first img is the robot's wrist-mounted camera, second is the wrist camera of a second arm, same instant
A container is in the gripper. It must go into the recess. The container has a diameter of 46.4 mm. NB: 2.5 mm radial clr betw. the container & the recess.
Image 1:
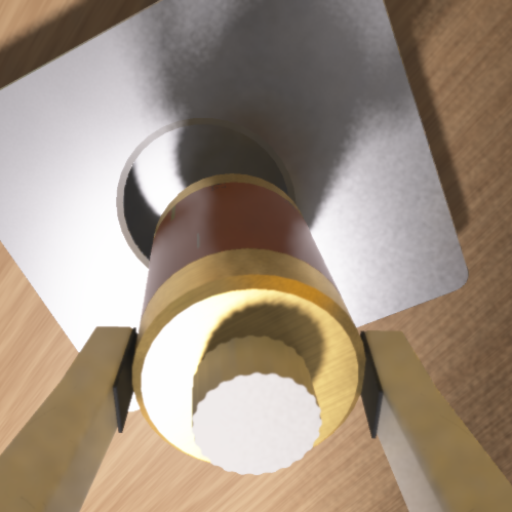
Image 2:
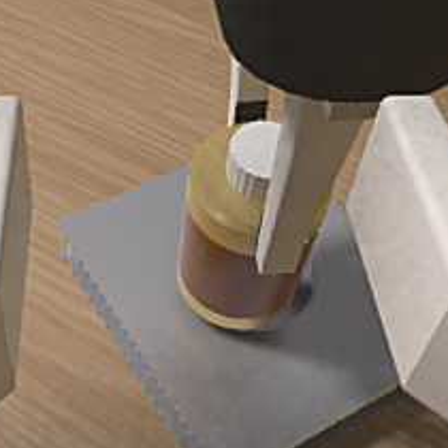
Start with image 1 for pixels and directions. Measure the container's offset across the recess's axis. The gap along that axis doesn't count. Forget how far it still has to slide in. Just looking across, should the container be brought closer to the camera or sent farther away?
closer

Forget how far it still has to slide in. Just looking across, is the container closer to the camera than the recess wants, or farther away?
farther away

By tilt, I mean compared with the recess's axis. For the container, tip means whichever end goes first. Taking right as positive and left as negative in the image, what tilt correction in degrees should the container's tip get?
5.1°

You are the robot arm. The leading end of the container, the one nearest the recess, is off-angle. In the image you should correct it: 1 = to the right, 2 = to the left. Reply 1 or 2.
1
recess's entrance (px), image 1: (205, 210)
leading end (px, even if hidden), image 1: (231, 247)
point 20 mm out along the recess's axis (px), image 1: (200, 234)
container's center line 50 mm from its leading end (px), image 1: (243, 335)
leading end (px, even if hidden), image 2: (235, 277)
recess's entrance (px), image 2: (250, 272)
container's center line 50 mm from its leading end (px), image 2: (253, 206)
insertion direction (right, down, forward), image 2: [0.01, 0.66, 0.75]
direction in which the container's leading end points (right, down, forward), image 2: [0.02, 0.59, 0.81]
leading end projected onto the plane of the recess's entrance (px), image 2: (232, 289)
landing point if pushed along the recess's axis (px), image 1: (231, 237)
